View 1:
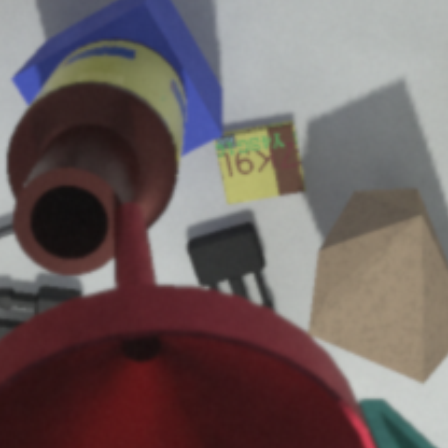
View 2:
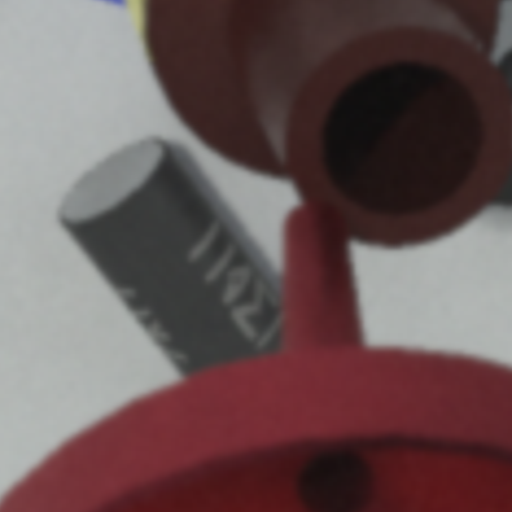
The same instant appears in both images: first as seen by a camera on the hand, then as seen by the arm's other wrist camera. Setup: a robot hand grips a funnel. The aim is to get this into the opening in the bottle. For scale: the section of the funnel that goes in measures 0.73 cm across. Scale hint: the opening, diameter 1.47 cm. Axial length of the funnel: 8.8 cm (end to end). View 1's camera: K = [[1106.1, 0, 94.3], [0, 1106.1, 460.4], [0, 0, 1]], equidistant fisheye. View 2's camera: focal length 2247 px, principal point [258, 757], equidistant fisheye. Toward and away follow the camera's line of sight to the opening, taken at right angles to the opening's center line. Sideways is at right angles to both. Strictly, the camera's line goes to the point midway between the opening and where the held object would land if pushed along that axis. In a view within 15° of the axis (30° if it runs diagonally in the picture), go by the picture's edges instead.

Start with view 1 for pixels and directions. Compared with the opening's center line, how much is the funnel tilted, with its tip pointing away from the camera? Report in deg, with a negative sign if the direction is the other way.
-3

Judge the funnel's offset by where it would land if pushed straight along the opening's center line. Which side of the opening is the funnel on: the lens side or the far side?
the lens side

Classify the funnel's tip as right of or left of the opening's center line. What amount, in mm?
Right, 10.1 mm
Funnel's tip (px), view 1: [129, 217]
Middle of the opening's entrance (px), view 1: [69, 222]
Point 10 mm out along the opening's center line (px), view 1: [61, 241]
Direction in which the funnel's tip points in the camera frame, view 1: [-0.01, -0.59, 0.81]
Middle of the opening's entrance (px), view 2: [402, 139]
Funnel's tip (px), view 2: [314, 230]
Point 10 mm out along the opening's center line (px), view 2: [428, 180]
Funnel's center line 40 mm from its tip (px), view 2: [332, 442]
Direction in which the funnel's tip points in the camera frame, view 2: [-0.01, -0.59, 0.81]
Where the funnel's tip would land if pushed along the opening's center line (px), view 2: [313, 227]
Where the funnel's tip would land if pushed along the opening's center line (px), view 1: [129, 216]
